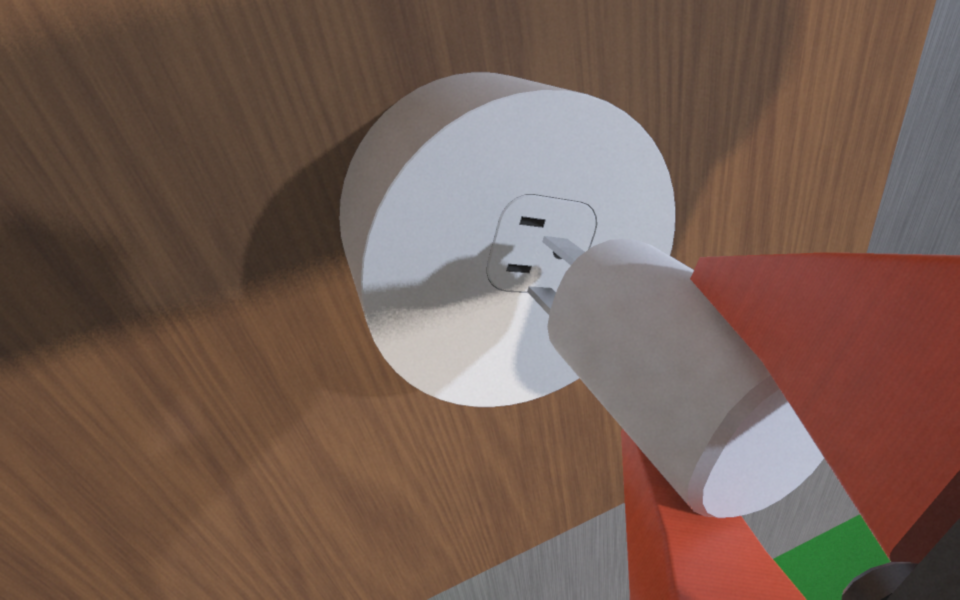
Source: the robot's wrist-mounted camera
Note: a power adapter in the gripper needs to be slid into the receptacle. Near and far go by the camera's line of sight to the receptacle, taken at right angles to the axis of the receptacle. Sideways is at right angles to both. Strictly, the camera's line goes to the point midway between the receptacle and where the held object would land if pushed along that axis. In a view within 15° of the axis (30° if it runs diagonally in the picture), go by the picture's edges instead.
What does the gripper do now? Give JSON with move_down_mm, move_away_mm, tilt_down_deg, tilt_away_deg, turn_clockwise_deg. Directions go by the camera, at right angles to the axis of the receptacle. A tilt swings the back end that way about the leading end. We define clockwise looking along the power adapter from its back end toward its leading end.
{"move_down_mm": -0.2, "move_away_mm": -0.1, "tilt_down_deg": 0, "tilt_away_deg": 0, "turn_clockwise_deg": 0}
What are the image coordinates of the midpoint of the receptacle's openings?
(542, 247)
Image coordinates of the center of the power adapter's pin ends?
(564, 266)
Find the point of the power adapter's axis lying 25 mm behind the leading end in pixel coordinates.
(625, 318)
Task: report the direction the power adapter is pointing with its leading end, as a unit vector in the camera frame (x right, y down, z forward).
[-0.34, -0.46, 0.82]
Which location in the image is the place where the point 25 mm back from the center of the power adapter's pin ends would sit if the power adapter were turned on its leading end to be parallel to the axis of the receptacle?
(625, 318)
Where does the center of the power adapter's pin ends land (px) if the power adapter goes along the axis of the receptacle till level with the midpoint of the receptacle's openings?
(542, 248)
